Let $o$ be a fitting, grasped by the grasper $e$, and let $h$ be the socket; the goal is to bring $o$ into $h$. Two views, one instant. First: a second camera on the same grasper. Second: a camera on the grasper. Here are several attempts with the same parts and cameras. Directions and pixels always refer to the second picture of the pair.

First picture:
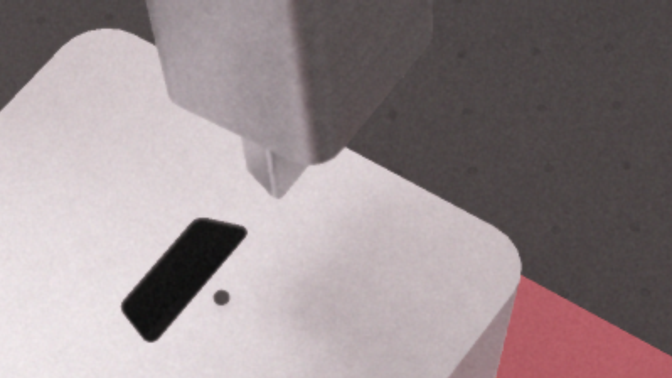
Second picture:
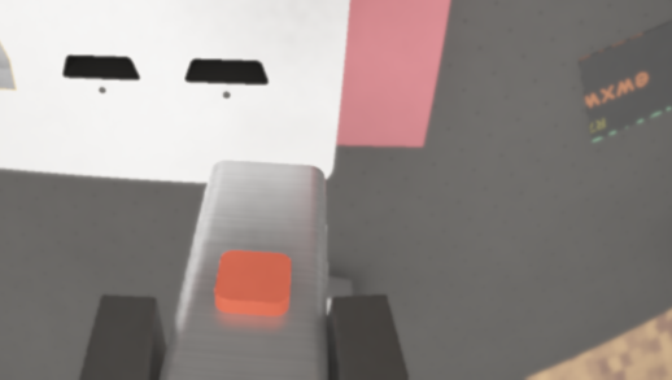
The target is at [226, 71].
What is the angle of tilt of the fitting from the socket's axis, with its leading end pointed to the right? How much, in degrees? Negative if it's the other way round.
2
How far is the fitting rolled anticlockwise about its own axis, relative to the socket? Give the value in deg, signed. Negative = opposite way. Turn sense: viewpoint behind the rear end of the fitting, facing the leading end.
0
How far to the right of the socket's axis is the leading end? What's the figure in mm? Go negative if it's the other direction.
12
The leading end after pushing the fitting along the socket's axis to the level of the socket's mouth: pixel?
[272, 111]
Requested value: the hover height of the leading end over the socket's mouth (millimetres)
23 mm

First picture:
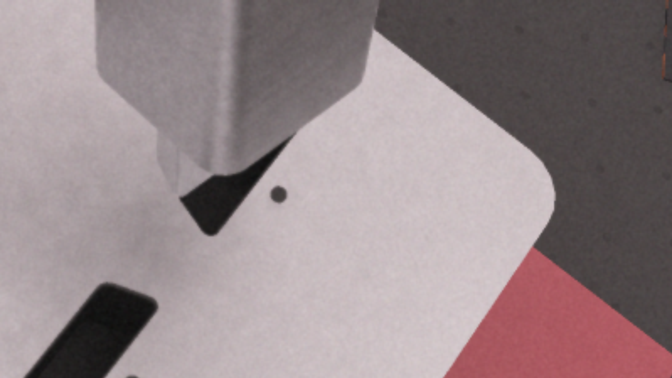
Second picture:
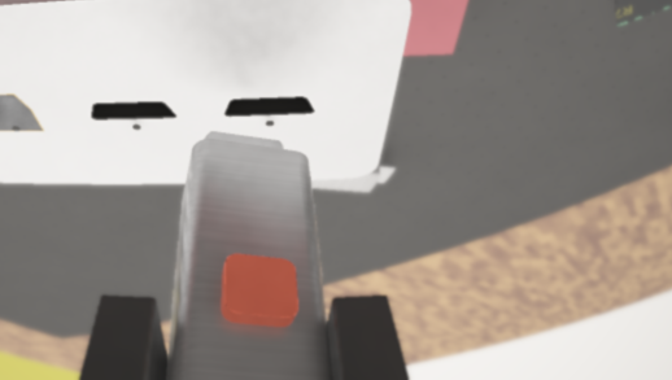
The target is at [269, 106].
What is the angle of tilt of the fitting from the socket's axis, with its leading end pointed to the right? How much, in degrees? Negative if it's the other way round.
-1
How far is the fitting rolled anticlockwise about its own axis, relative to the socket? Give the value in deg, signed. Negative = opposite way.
-15
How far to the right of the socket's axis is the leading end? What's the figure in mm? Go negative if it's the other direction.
-5
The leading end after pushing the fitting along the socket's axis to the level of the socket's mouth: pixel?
[243, 102]
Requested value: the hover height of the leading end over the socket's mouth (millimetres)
11 mm

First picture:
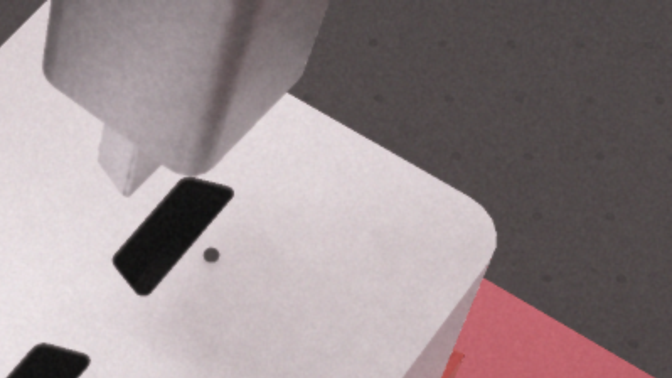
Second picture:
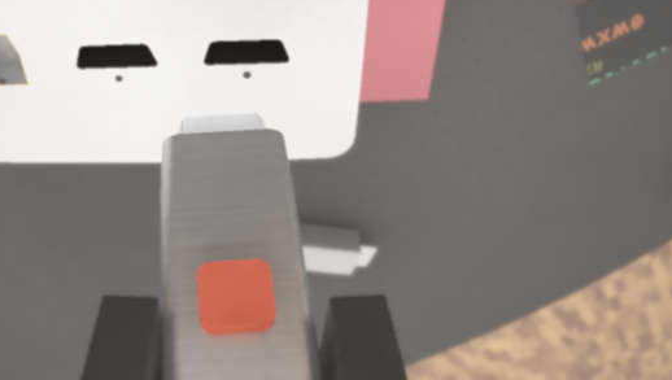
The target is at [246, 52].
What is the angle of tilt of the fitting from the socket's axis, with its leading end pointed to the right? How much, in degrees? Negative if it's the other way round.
-4
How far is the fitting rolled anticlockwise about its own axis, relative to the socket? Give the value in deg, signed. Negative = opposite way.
-1
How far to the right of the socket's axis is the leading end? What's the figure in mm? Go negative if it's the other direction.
-5
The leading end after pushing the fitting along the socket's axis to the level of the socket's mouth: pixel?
[224, 54]
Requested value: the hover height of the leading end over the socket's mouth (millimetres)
24 mm

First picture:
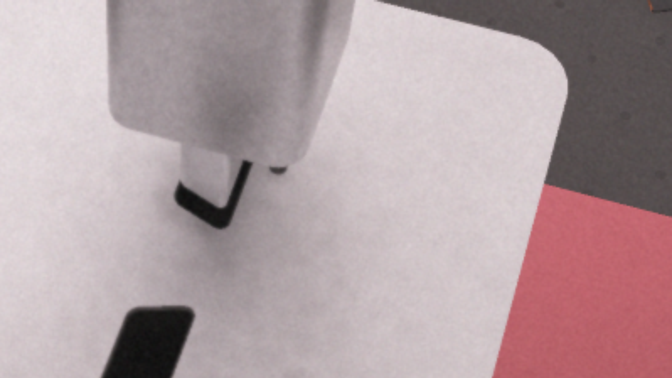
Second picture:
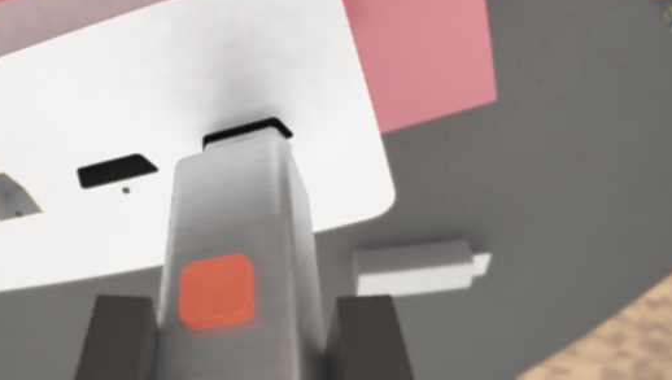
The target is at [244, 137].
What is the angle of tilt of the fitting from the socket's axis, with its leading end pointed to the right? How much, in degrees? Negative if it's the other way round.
0
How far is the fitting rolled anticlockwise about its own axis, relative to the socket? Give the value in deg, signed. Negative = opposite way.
0
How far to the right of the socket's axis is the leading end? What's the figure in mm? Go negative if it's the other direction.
0
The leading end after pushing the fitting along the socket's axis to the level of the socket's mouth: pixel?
[243, 137]
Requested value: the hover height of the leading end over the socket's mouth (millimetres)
2 mm
